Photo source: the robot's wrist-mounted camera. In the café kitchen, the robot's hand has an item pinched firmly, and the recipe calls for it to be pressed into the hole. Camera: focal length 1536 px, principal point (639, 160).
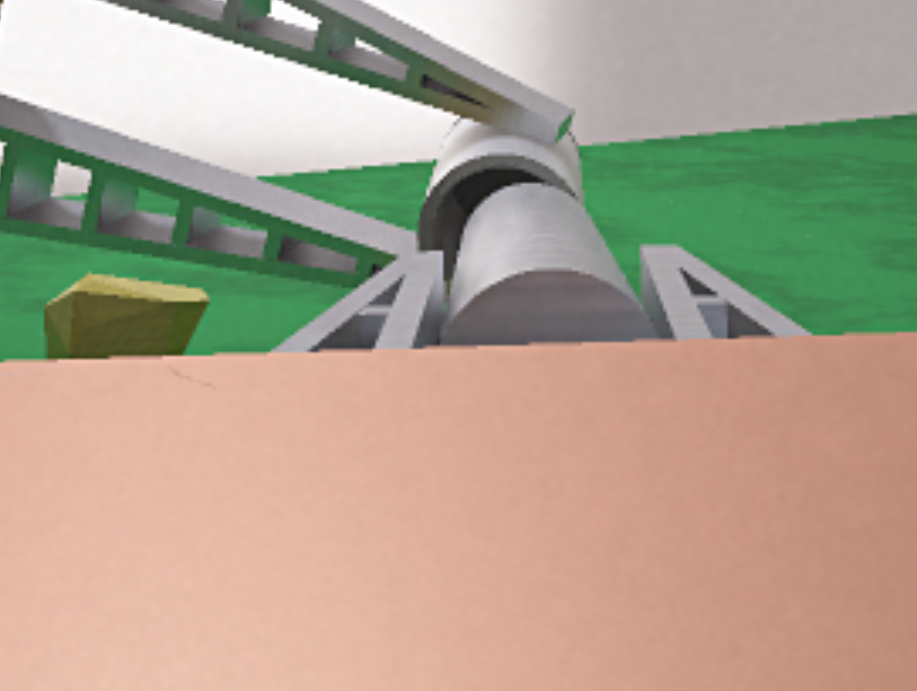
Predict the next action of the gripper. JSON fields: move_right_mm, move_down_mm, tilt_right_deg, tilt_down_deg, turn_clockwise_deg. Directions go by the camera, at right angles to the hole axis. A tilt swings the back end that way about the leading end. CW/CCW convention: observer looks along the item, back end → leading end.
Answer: {"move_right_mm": -4.3, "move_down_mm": 2.7, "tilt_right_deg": -2, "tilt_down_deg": 9, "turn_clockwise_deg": 0}
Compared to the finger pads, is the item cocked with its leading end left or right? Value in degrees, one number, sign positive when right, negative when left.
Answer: -1
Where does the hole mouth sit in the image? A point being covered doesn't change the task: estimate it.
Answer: (502, 236)
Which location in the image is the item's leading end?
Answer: (530, 252)
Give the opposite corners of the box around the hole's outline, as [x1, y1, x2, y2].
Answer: [431, 167, 572, 304]
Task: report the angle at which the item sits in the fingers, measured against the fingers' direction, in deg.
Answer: 4 degrees
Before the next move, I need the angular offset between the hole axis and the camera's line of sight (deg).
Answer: 15 degrees
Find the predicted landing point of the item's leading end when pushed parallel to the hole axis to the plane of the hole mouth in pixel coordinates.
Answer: (531, 218)
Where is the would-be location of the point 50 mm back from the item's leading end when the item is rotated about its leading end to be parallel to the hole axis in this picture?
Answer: (524, 384)
